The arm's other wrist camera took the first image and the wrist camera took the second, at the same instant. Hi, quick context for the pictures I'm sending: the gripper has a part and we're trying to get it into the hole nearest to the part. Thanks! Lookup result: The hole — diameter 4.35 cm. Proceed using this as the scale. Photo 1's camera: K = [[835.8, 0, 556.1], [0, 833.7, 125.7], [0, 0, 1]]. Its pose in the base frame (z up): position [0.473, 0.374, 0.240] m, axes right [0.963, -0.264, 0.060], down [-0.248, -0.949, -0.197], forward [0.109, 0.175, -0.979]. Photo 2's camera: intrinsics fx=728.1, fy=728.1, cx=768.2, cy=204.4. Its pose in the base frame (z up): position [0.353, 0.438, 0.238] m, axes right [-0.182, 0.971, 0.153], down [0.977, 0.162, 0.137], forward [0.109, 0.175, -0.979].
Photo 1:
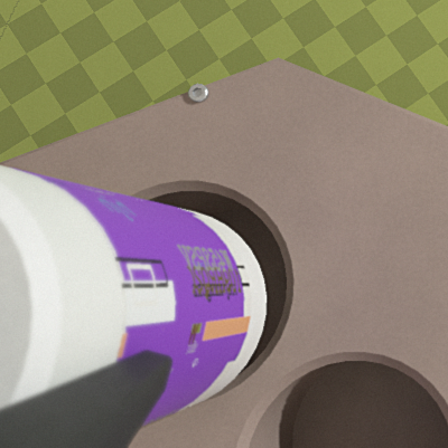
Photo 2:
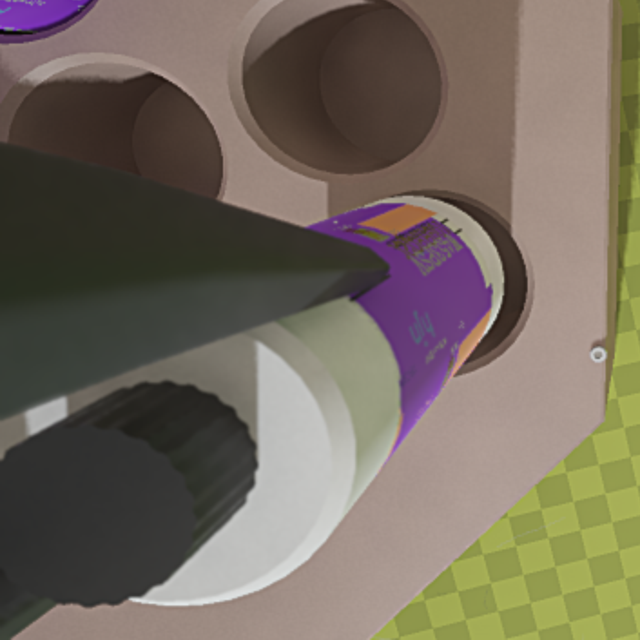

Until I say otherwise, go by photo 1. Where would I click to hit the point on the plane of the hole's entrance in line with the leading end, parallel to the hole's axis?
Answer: (174, 308)
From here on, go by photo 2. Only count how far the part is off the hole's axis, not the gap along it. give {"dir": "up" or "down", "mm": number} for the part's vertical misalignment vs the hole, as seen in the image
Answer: {"dir": "up", "mm": 2.4}
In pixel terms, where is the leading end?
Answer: (416, 279)
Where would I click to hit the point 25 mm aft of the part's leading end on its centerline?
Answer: (375, 309)
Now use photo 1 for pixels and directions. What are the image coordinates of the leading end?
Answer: (168, 308)
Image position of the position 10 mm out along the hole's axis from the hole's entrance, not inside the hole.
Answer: (161, 290)
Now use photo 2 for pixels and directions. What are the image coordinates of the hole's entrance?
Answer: (433, 285)
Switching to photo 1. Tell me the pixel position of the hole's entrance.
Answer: (180, 290)
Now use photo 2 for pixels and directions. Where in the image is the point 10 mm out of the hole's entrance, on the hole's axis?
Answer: (421, 296)
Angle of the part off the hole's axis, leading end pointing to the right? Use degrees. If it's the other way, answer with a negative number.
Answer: 1
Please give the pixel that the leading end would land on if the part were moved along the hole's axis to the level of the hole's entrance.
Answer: (420, 276)
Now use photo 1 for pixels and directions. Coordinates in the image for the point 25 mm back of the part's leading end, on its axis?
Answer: (115, 312)
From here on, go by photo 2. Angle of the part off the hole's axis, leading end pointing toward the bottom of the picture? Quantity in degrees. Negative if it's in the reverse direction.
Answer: 0
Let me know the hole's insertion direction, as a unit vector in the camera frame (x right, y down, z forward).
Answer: [-0.15, -0.14, 0.98]
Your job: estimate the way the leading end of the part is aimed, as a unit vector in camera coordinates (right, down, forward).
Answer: [-0.13, -0.15, 0.98]
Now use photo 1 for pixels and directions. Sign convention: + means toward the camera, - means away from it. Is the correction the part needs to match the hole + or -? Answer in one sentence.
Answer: The correction is +.
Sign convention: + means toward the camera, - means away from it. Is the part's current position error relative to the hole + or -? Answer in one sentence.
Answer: The error is -.
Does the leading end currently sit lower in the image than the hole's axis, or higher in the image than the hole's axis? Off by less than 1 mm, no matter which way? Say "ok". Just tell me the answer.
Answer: lower
